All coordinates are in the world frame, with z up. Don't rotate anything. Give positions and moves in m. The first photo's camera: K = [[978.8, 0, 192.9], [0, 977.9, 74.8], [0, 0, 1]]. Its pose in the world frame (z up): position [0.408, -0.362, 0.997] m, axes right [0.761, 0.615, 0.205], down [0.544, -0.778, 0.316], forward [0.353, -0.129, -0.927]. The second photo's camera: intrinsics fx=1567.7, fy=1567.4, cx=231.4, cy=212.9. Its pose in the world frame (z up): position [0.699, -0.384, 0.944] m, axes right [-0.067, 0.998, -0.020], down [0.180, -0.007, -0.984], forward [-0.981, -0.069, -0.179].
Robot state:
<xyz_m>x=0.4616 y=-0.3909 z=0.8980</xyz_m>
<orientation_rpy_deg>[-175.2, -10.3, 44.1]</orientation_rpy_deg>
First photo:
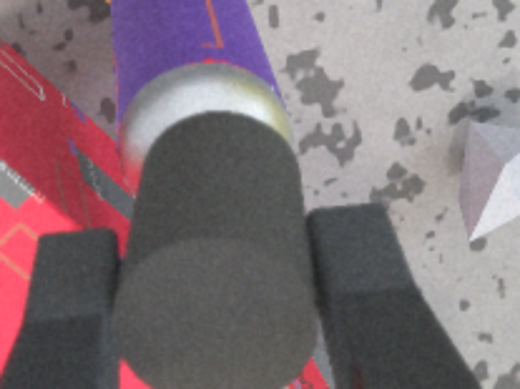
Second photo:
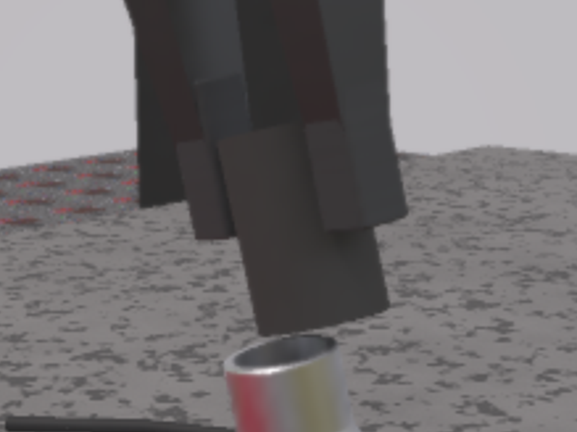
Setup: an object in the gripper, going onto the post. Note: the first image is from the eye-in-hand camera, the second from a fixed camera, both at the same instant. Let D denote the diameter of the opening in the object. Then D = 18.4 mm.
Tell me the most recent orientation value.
[-175.2, -10.3, 44.1]
